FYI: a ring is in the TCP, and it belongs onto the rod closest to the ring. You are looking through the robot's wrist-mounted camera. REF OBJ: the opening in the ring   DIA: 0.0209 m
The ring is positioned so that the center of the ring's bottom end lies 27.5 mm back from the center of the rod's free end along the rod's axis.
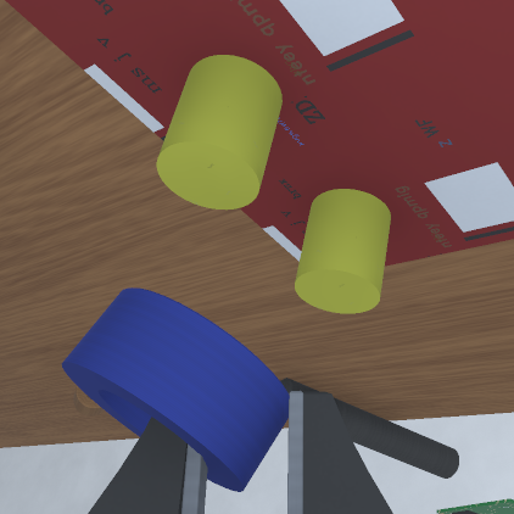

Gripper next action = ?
Swing the ring's back end 20 degrees right and 7 degrees toward the camera, pivoting on its leading end. Shift the ring 8.0 mm left and 10.7 mm toward the camera. Then slide it straight on.

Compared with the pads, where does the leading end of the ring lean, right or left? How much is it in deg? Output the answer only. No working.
31 degrees right

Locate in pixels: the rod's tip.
(208, 177)

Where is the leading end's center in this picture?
(205, 354)

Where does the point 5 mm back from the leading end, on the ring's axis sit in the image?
(187, 378)

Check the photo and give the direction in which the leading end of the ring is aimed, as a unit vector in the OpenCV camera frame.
[0.52, -0.74, 0.42]

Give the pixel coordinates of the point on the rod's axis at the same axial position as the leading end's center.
(164, 316)

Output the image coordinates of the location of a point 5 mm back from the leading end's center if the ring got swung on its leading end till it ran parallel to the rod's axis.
(197, 382)

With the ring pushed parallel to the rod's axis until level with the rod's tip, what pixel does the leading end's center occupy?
(241, 222)
